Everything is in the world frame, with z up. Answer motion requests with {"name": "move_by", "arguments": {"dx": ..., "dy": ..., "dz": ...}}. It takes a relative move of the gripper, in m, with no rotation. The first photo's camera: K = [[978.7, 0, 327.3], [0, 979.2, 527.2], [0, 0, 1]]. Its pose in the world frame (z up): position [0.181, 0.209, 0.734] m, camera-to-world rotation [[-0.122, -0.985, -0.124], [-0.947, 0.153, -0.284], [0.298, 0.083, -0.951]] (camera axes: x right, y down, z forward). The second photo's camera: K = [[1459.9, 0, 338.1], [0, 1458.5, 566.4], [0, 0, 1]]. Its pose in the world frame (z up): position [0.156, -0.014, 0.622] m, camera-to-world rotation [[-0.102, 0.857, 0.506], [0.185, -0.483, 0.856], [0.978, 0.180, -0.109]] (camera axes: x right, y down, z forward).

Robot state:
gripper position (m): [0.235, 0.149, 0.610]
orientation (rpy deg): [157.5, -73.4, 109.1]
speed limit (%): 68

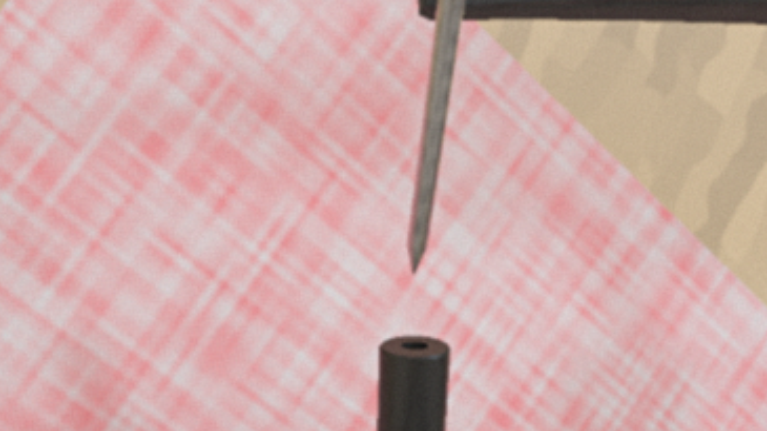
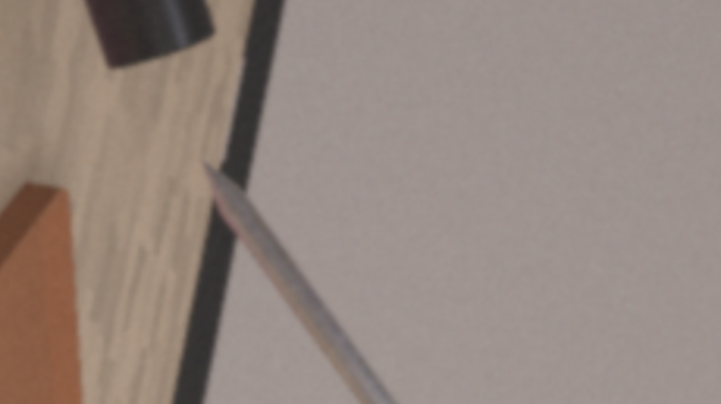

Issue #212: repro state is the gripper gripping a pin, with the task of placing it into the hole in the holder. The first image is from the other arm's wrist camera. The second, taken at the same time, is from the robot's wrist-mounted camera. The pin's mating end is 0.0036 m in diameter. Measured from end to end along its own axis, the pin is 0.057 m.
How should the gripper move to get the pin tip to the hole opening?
{"name": "move_by", "arguments": {"dx": -0.011, "dy": -0.001, "dz": -0.005}}

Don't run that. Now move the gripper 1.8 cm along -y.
{"name": "move_by", "arguments": {"dx": 0.000, "dy": -0.018, "dz": 0.000}}
